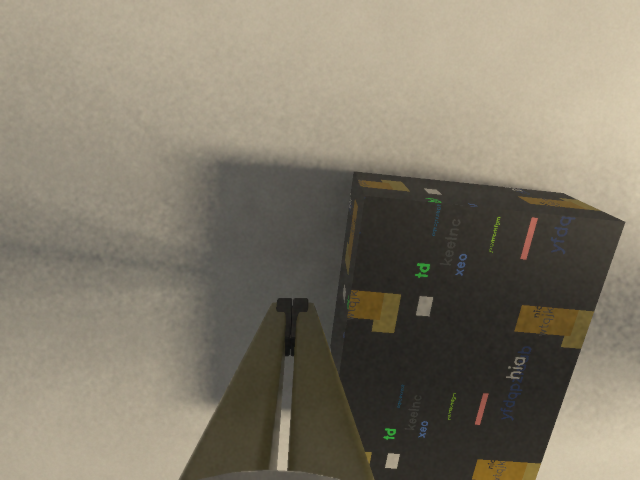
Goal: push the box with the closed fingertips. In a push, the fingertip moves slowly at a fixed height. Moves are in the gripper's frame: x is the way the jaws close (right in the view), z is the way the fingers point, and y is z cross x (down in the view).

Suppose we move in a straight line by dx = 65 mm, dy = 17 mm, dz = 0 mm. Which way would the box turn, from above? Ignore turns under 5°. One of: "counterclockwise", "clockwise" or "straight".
straight

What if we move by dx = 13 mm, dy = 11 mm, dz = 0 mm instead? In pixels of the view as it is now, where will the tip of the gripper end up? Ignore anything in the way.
(325, 330)

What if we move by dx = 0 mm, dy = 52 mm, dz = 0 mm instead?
(292, 412)
